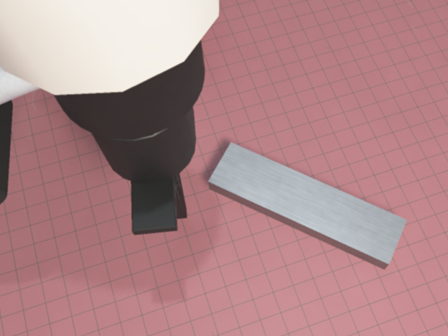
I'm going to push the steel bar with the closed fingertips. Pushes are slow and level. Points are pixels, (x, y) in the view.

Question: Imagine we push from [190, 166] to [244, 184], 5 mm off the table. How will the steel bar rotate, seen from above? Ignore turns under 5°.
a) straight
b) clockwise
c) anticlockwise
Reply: a
